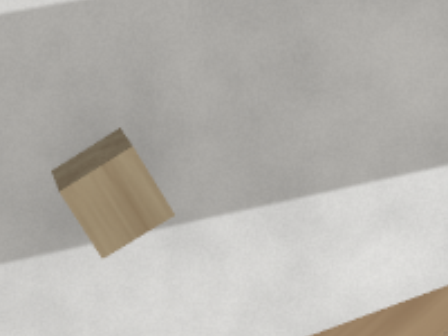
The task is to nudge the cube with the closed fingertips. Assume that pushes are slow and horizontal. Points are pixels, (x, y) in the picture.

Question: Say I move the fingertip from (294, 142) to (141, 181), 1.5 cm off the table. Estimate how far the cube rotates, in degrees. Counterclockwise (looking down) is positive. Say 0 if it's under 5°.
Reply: 0
